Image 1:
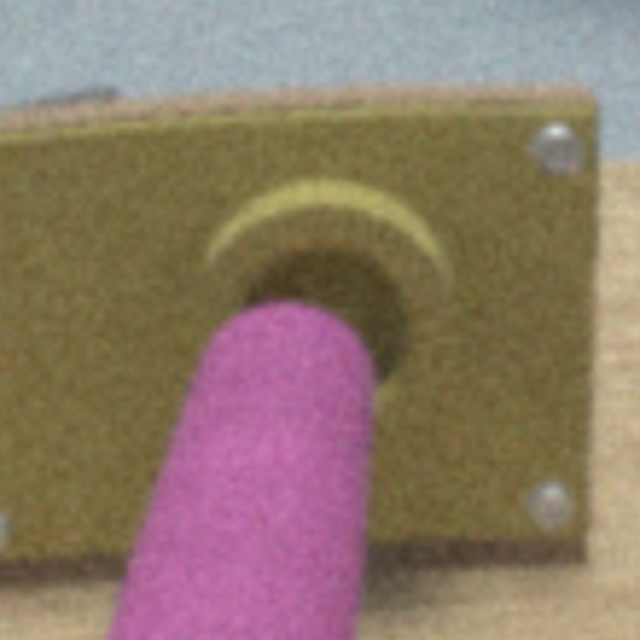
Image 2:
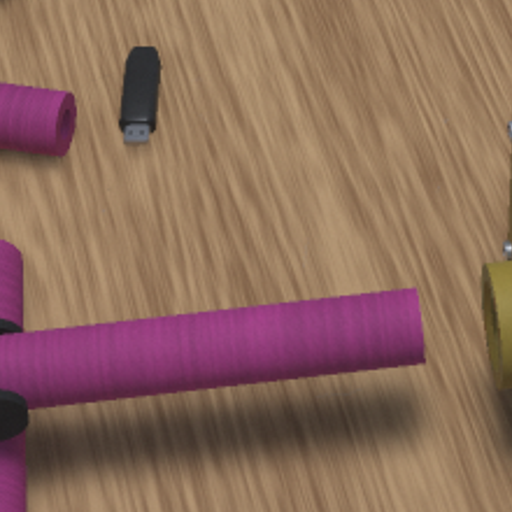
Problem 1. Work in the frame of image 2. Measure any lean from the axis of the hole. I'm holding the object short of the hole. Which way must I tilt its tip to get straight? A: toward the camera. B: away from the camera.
B
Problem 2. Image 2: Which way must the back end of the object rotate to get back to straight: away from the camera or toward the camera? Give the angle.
Toward the camera, 2.7°
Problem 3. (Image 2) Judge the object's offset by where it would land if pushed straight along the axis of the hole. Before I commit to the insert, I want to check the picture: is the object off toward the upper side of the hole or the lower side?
It's off toward the upper side in the picture.
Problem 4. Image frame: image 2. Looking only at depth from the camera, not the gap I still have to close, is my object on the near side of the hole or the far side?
It's on the far side.
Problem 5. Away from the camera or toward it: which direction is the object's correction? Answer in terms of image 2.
Toward the camera.
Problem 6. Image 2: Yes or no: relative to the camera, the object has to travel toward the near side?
Yes
